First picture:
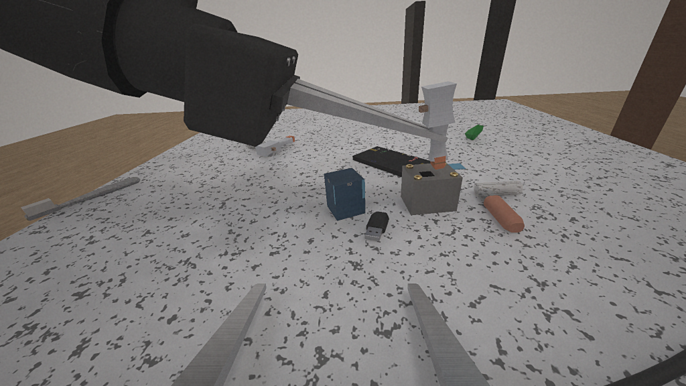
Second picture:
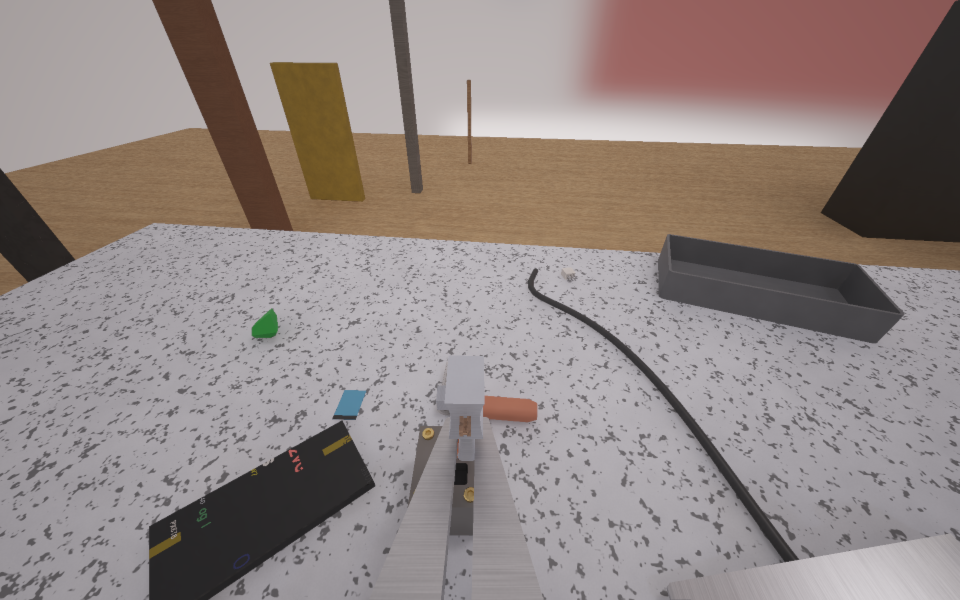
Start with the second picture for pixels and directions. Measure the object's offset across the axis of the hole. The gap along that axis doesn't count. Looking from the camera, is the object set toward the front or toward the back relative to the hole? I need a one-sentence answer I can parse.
It is set toward the back.
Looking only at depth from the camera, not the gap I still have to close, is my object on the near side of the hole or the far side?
It's on the far side.
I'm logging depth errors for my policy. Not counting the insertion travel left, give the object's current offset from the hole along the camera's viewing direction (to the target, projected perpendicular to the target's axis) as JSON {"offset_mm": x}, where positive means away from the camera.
{"offset_mm": 6.5}
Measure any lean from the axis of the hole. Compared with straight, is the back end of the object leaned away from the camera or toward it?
Toward the camera
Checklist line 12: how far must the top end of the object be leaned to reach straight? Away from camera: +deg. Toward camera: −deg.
7°
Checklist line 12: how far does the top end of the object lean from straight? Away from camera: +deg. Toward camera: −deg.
-7°
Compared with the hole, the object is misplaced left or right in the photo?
Right
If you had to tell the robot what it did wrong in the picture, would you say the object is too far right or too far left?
I'd say it's too far right.
